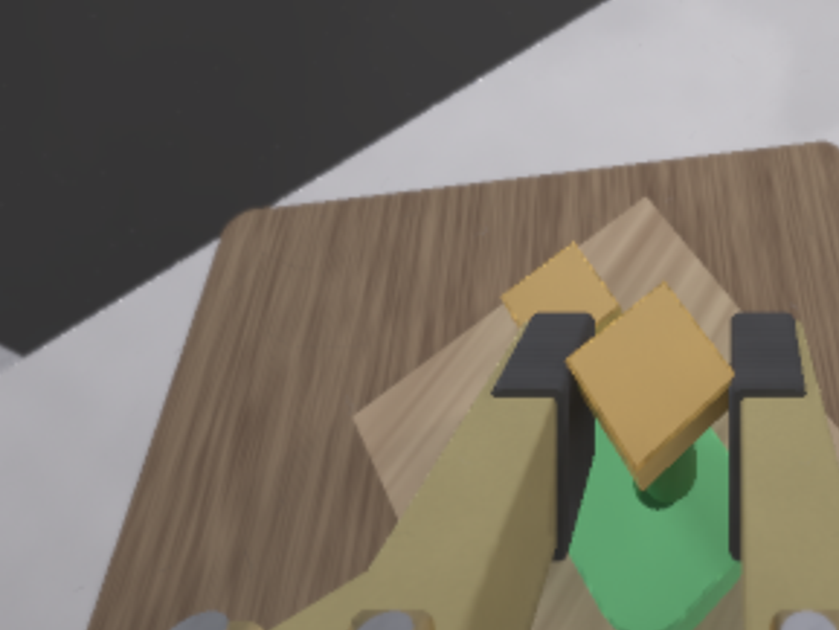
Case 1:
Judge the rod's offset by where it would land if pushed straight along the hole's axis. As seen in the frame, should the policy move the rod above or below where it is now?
Above
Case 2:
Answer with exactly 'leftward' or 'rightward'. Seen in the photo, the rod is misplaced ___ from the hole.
rightward
